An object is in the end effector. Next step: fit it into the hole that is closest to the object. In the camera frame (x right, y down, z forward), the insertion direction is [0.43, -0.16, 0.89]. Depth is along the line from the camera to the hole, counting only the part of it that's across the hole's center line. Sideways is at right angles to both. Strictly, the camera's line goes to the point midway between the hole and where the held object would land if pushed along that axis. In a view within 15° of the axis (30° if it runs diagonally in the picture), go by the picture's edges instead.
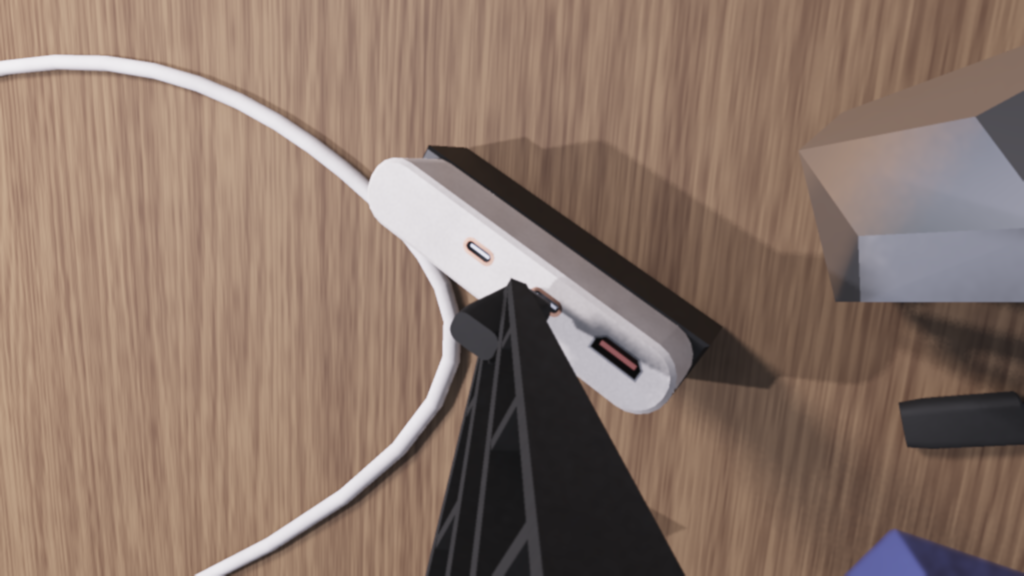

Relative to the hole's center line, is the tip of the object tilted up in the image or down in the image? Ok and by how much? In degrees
Up, 3°

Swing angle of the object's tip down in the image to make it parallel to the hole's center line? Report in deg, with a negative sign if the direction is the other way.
+3

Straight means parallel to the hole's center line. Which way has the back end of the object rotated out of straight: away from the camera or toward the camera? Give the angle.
Away from the camera, 3°

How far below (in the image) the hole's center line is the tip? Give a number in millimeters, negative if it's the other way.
-1.6

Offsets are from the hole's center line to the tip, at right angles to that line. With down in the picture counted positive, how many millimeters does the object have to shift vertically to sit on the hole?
1.6 mm

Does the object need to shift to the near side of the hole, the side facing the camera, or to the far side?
near

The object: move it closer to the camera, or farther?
Closer

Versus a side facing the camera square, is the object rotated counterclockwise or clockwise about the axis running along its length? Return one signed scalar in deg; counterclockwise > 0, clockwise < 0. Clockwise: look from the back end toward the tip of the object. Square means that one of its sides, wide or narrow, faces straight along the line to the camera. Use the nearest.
+28
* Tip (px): (538, 298)
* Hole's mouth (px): (545, 301)
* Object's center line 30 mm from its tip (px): (483, 330)
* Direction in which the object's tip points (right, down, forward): [0.46, -0.23, 0.86]
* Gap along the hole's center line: 1.5 mm
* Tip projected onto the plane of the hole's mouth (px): (540, 297)
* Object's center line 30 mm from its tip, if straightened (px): (486, 321)
